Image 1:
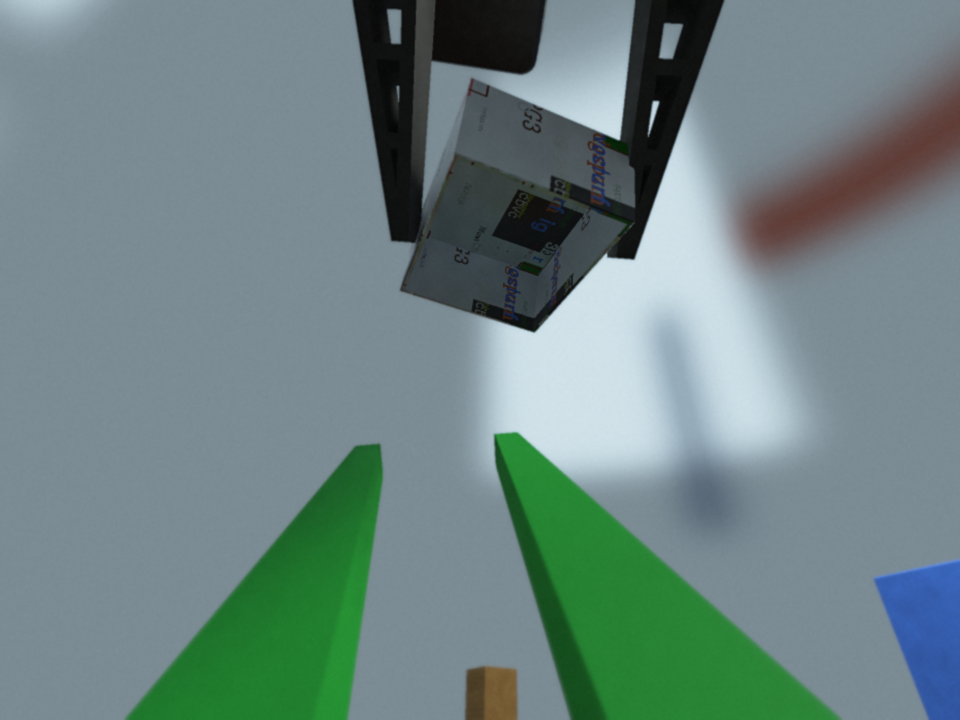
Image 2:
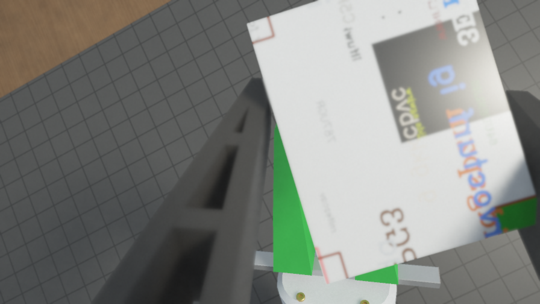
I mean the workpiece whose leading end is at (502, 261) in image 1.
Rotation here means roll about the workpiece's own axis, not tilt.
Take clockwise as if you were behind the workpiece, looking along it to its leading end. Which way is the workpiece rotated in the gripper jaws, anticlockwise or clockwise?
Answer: Anticlockwise
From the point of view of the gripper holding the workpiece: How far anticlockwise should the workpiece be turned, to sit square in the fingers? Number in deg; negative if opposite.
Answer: -20.4
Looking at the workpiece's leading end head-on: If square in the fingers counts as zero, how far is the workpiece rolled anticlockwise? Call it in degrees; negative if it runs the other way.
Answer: -20.4
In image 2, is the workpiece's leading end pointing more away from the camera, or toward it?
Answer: Away
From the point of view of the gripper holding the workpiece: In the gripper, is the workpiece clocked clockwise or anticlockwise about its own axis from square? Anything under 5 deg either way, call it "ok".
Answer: Anticlockwise
